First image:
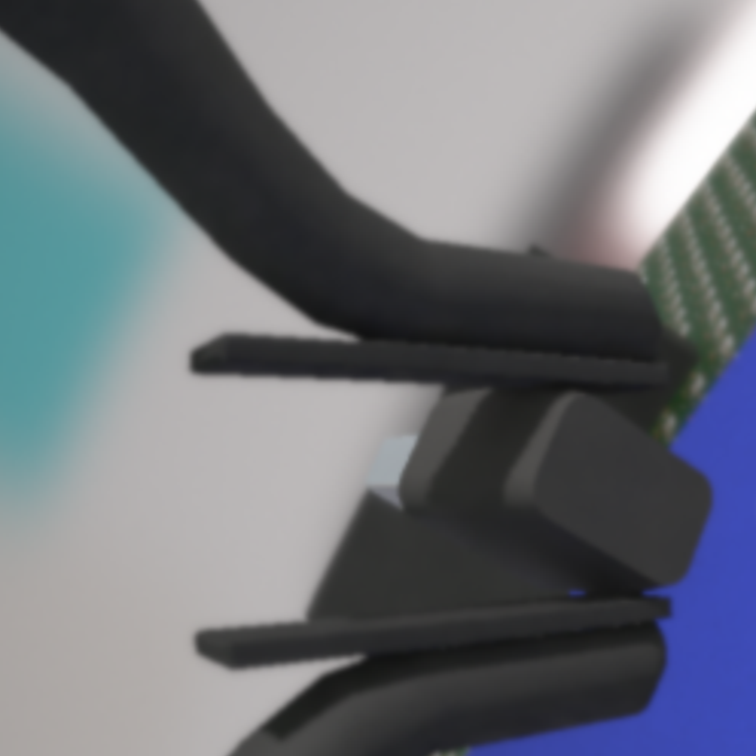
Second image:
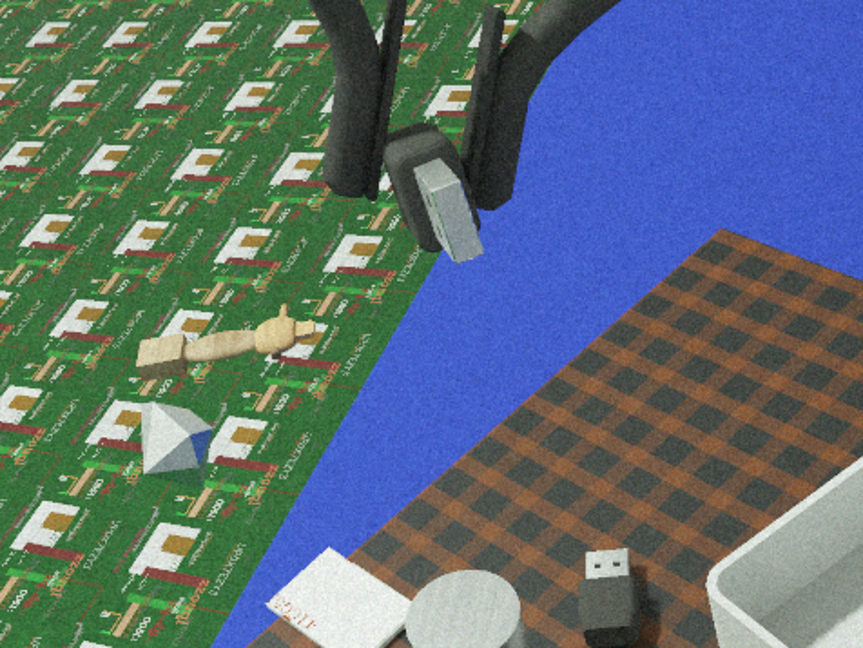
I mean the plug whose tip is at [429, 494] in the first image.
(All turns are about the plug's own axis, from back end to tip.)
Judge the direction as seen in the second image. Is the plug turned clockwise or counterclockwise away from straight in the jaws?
counterclockwise

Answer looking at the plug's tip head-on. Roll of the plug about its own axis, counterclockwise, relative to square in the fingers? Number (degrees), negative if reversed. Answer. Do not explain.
28
